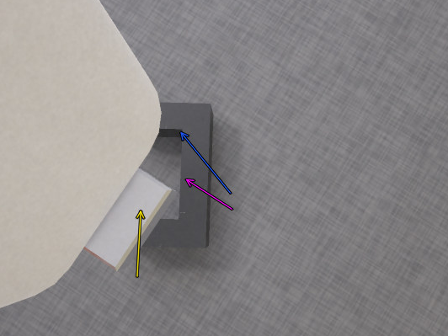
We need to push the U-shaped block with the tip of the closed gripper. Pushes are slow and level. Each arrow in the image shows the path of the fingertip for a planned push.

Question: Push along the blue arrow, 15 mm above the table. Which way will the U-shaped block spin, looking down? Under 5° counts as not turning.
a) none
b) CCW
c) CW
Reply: b
